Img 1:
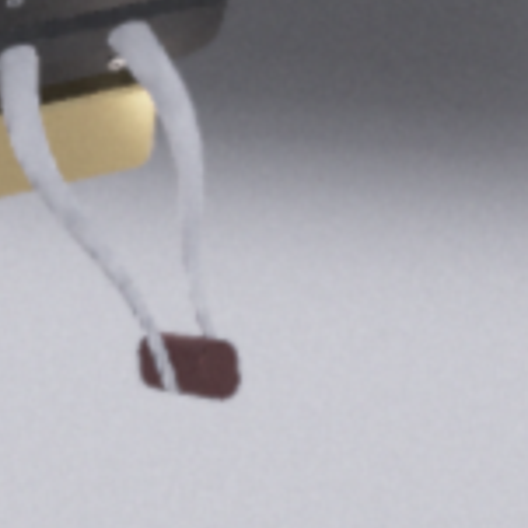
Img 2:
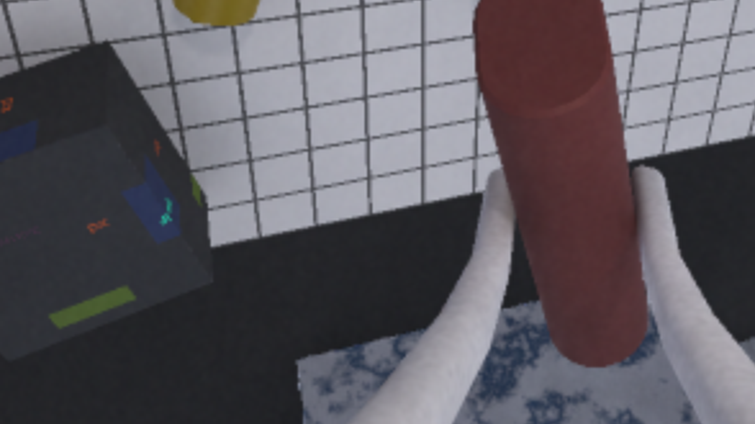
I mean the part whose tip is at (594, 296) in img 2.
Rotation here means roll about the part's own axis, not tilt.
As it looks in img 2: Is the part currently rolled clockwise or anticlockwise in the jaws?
anticlockwise

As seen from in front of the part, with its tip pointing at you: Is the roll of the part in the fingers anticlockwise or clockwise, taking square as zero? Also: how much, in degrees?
7° clockwise

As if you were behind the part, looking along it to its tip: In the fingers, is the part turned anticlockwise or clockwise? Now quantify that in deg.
7° anticlockwise
